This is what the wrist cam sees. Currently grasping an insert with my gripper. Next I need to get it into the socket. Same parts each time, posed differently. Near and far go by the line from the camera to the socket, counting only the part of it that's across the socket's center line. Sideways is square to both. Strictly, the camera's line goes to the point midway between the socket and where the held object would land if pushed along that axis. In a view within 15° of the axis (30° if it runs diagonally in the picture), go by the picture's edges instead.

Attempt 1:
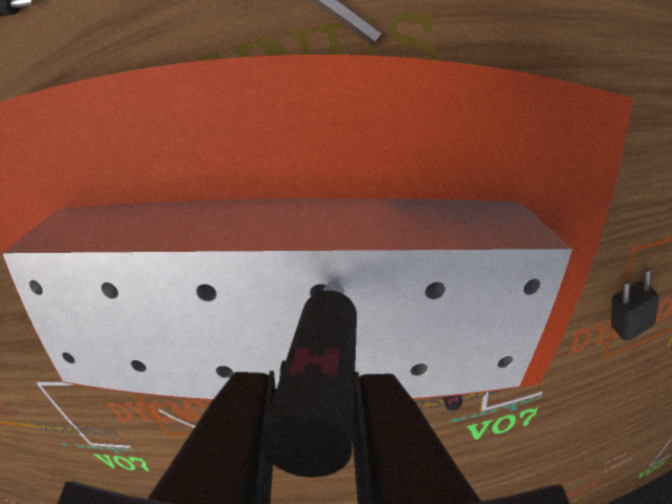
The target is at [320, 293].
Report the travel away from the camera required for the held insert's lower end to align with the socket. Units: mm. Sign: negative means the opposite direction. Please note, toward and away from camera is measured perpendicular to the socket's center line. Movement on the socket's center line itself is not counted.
2.2
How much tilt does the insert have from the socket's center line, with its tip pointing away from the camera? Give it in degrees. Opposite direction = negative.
12
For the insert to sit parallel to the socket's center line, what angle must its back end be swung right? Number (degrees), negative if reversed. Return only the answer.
6
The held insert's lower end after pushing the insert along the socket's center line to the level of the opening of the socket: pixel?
[333, 286]

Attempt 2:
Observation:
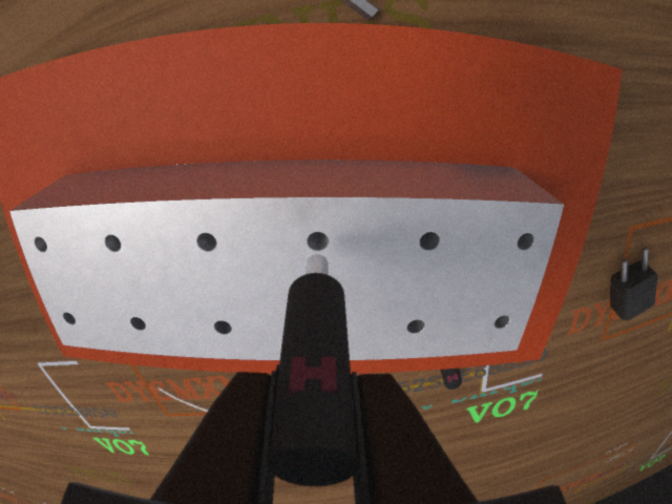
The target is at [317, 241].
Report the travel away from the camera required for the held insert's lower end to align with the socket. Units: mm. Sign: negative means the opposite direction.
0.1
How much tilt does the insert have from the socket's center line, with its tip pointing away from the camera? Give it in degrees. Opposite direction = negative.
0
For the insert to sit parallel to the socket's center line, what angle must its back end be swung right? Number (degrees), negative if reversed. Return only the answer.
0
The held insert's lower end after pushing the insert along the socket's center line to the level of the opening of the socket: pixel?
[317, 241]

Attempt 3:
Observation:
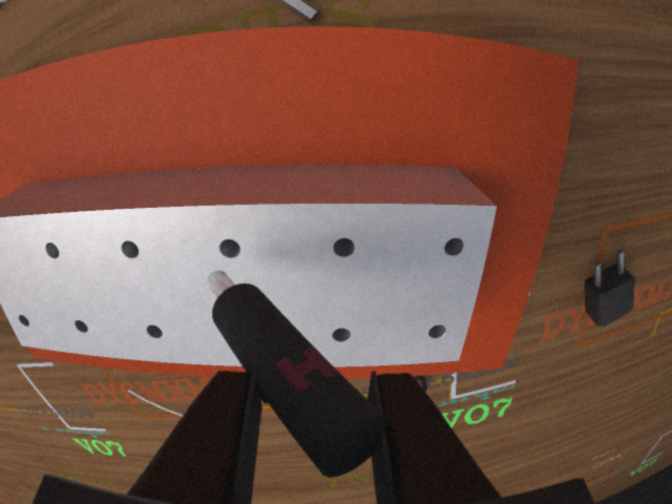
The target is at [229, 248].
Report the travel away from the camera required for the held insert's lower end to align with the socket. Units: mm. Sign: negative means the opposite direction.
0.1
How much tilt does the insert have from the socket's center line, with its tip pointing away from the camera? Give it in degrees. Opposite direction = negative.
18
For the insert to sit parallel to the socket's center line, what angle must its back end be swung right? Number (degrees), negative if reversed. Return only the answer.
-28
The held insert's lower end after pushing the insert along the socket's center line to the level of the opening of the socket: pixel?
[229, 248]

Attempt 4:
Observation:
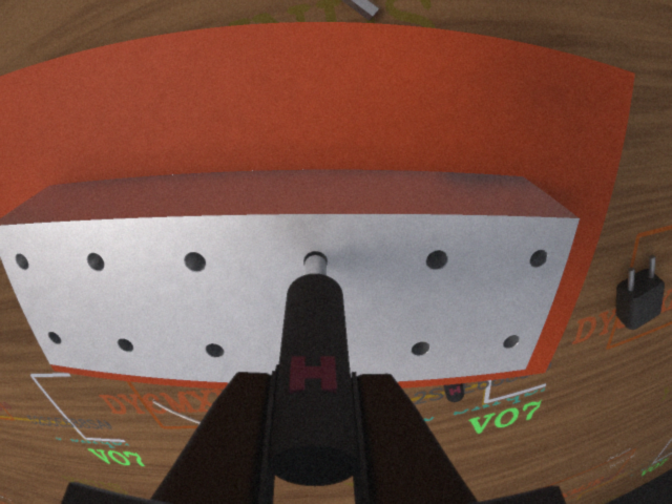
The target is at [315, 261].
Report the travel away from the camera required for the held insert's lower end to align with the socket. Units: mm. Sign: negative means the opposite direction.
0.0
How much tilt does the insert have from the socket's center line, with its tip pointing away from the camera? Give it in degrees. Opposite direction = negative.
0
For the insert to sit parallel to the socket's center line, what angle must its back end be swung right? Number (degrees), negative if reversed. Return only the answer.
0
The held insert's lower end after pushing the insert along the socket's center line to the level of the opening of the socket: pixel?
[315, 261]

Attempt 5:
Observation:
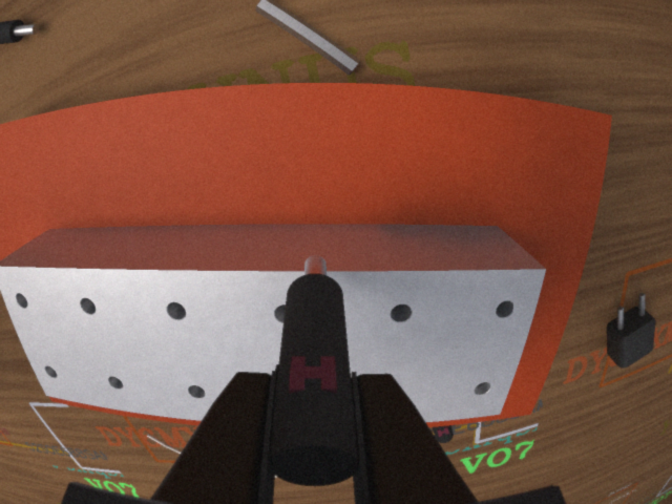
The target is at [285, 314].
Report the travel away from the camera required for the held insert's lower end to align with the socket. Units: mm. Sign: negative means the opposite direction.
16.4
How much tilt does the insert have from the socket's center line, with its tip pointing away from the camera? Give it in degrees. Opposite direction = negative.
-5
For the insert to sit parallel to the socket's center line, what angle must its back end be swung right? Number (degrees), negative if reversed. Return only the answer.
-2
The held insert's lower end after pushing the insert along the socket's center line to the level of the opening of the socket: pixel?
[315, 262]

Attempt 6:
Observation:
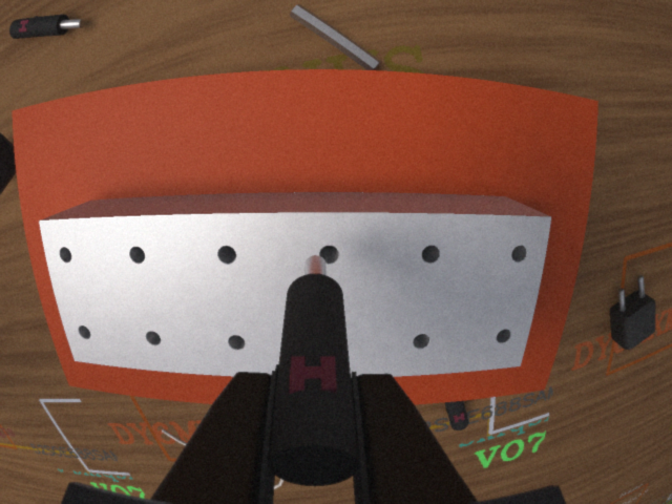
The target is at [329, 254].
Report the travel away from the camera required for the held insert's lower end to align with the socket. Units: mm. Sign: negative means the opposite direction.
4.2
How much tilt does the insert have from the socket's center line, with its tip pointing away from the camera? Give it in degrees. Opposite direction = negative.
-11
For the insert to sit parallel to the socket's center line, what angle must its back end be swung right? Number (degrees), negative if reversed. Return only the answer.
-1
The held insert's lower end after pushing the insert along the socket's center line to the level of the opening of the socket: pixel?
[317, 241]
